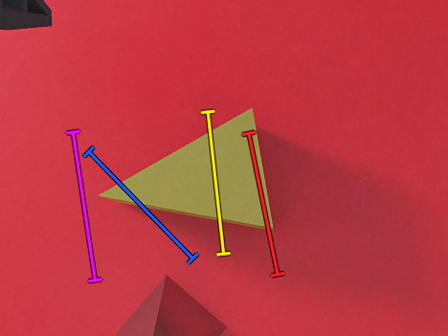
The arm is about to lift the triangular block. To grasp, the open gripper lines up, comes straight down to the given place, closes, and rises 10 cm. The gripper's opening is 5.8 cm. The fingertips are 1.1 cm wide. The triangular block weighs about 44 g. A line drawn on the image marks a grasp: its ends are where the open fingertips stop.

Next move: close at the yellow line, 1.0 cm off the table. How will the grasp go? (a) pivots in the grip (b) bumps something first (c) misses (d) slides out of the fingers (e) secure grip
e
